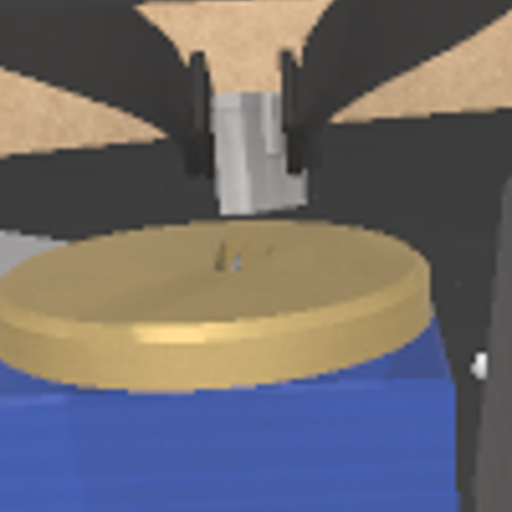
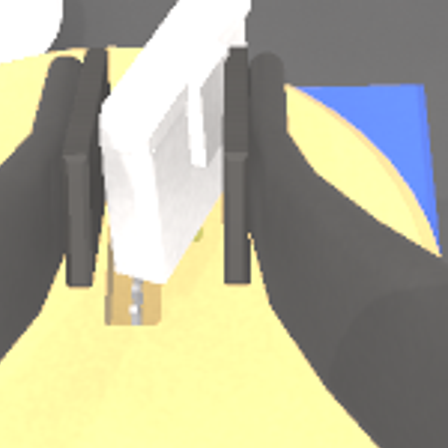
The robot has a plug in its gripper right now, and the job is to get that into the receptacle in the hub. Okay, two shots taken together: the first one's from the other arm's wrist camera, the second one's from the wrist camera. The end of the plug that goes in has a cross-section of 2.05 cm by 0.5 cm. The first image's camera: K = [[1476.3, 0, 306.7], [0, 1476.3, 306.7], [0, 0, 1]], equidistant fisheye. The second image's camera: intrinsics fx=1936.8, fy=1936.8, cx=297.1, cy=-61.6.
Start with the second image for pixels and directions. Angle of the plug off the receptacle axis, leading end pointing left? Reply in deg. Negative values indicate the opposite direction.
-1.2
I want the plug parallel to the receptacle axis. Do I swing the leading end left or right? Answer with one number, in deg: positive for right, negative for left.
-1.2
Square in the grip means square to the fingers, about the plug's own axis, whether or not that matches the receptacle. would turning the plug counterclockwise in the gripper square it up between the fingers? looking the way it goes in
yes
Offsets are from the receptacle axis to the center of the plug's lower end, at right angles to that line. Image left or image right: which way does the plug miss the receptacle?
Image right
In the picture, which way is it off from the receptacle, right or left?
right
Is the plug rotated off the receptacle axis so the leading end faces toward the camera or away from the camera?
Toward
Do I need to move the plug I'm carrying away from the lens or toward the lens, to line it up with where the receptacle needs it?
I need to move it away from the lens.
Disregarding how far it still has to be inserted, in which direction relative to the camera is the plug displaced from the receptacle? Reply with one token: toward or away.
toward
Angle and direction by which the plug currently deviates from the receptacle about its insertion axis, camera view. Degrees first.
22.7° clockwise
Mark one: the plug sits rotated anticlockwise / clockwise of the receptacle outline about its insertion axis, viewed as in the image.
clockwise
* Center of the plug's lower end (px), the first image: (264, 210)
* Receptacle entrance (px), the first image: (234, 254)
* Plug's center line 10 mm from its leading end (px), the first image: (259, 144)
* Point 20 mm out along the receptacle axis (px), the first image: (226, 125)
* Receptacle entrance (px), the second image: (136, 235)
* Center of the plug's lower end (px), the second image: (186, 206)
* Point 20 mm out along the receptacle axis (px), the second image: (123, 94)
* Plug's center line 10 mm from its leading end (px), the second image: (178, 122)
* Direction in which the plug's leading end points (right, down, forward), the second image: [0.04, 0.83, 0.56]
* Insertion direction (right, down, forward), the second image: [0.00, 0.73, 0.69]
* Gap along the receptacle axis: 7.2 mm
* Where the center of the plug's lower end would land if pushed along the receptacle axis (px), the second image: (189, 254)
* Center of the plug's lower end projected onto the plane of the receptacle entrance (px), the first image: (267, 256)
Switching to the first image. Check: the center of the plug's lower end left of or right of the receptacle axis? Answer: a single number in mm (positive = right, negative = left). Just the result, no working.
5.0
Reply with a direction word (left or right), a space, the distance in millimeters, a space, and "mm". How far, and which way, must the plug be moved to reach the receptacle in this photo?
left 5.0 mm
